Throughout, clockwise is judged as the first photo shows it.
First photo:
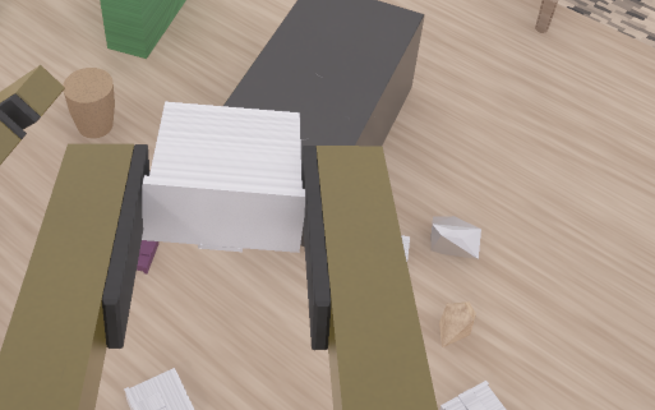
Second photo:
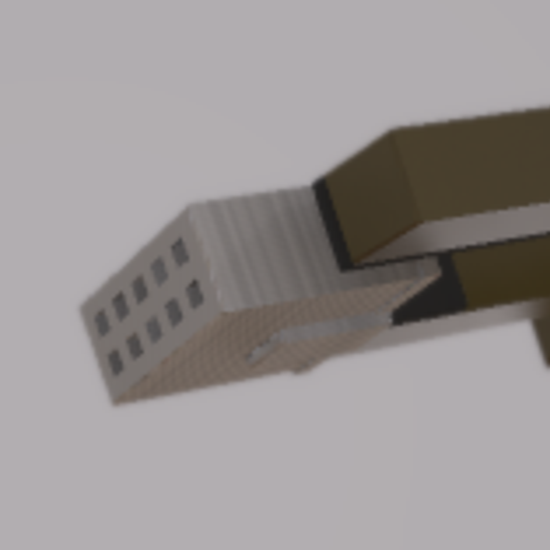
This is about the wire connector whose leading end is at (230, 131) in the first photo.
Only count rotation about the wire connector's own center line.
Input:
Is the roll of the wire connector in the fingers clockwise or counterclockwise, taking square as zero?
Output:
Clockwise
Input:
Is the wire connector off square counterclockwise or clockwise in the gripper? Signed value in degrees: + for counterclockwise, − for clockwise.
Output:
-4
